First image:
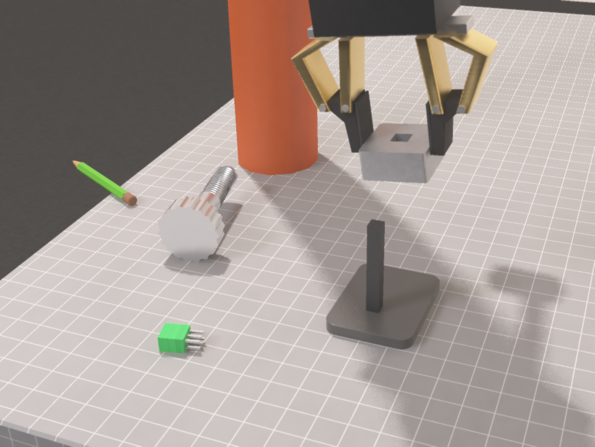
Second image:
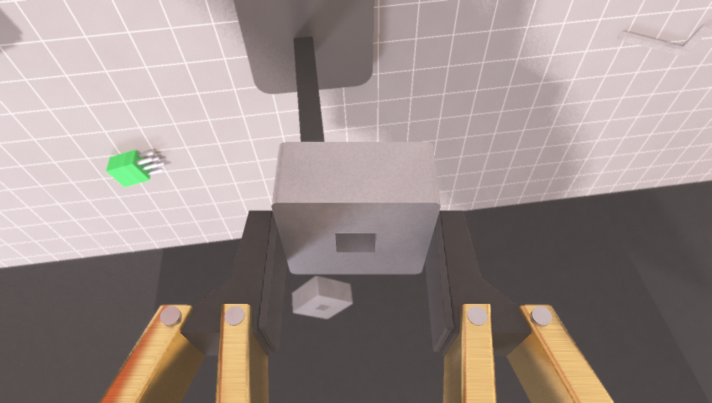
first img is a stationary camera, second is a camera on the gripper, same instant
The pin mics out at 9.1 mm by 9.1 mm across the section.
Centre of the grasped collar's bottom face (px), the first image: [404, 166]
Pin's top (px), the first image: [376, 223]
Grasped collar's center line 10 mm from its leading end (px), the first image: [403, 152]
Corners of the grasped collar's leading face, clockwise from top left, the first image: [383, 151], [446, 153], [427, 183], [361, 180]
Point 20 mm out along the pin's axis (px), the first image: [376, 195]
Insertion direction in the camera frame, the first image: [0.03, 0.87, 0.49]
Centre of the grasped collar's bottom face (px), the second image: [356, 186]
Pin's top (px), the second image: [313, 147]
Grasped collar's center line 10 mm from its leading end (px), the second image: [356, 213]
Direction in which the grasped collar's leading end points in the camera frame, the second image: [0.00, -0.83, 0.55]
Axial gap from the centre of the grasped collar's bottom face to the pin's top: 34.4 mm
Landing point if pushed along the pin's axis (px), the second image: [344, 110]
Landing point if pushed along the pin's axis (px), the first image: [402, 214]
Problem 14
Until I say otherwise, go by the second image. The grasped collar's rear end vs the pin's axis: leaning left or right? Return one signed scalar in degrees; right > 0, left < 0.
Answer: -7.1
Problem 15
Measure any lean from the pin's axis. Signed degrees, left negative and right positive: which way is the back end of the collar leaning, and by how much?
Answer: -7.1°
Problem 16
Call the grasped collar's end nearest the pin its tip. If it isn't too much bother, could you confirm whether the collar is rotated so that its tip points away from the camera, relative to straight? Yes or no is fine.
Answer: No
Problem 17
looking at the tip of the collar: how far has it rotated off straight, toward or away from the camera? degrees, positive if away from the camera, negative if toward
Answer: -2.4°
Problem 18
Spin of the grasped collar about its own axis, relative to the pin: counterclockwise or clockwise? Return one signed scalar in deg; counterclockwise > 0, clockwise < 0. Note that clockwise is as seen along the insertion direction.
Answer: -0.8
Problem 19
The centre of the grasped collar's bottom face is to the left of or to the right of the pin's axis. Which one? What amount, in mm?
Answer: Right, 12.9 mm
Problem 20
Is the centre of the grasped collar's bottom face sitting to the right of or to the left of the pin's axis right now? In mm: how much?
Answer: Right, 12.9 mm
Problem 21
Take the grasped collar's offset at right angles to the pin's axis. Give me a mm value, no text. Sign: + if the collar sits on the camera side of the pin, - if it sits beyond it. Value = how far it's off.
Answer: 17.1
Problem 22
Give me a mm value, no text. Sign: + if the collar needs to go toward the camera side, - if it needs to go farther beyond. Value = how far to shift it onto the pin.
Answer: -17.1
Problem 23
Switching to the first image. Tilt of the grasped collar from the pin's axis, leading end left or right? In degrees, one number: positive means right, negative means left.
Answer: +7.5
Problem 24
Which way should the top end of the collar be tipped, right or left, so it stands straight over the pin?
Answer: It should be tipped right.
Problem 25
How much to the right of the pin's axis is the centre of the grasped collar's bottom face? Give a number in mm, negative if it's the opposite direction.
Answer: +17.1
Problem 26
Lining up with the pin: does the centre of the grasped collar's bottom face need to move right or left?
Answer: Left
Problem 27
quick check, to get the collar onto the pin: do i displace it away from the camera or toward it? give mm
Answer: toward the camera, 13.0 mm
